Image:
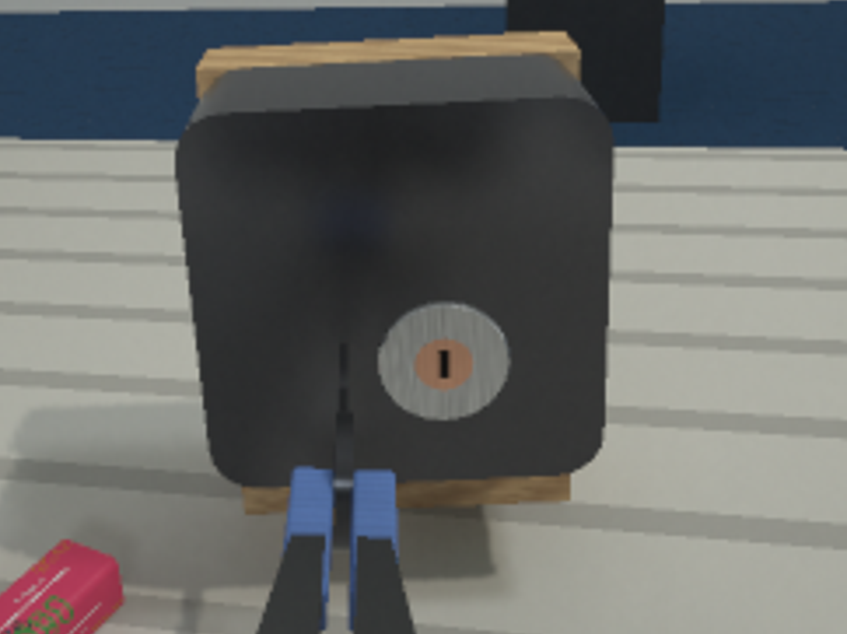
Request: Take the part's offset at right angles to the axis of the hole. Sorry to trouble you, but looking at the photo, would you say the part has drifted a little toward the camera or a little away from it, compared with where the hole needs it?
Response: toward

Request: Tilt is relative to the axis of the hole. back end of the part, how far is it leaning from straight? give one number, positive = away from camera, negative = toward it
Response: +2°

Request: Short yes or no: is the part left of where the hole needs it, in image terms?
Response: Yes

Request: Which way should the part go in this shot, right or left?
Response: It should go right.

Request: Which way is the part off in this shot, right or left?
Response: It's off to the left.
